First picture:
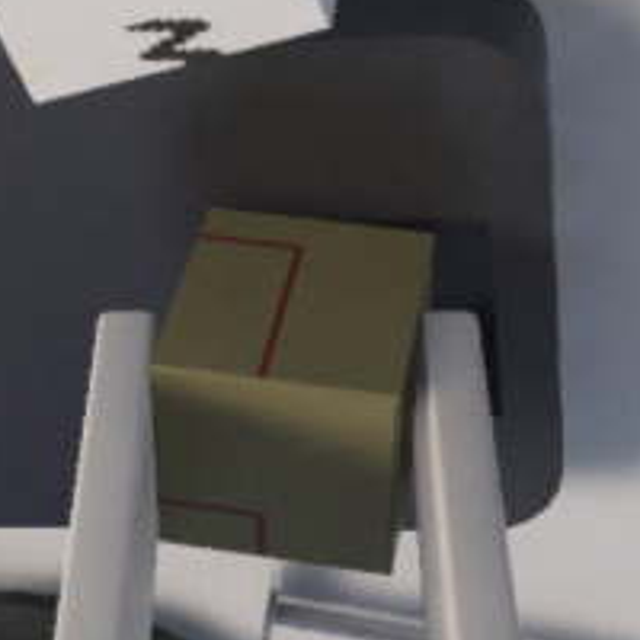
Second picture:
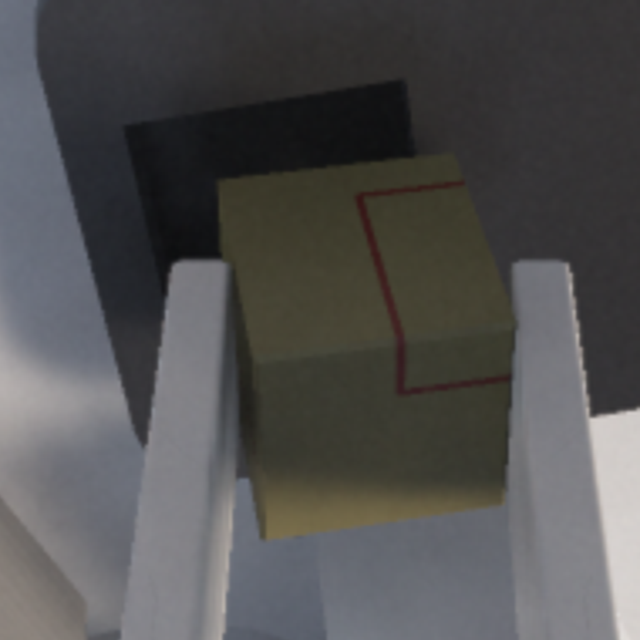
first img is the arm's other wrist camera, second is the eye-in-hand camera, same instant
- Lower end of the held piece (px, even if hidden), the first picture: (320, 305)
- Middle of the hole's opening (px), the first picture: (367, 322)
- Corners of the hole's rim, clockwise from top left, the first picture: (224, 223), (488, 218), (502, 415), (257, 416)
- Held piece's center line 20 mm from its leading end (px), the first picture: (274, 472)
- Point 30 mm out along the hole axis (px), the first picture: (333, 594)
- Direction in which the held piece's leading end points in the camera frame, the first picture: [0.19, -0.53, 0.82]
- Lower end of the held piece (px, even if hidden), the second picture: (336, 254)
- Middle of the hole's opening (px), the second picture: (284, 212)
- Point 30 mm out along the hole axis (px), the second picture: (321, 489)
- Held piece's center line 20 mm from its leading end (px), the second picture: (384, 433)
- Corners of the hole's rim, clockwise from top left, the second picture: (122, 125), (405, 78), (433, 292), (172, 337)
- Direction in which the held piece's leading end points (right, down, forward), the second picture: [-0.19, -0.55, 0.82]
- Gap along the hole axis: 1.9 mm
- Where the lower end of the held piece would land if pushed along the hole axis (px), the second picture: (334, 239)
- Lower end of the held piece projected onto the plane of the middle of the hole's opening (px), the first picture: (322, 290)
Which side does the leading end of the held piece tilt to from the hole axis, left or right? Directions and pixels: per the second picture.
Left
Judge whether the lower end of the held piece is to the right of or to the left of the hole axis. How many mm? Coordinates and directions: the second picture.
Right, 3.6 mm
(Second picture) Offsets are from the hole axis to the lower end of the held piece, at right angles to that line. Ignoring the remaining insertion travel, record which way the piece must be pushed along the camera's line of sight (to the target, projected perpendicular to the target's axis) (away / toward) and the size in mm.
Toward, 3.5 mm
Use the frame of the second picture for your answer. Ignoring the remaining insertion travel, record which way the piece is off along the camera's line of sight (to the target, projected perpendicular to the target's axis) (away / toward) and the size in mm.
Away, 3.5 mm
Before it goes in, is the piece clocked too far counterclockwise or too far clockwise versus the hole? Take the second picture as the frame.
clockwise
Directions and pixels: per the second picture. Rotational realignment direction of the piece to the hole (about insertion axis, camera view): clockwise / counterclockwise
counterclockwise
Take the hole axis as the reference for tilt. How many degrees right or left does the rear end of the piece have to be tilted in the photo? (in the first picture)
4.0° right.
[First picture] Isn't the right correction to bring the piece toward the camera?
No
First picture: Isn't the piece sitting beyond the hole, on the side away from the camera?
No
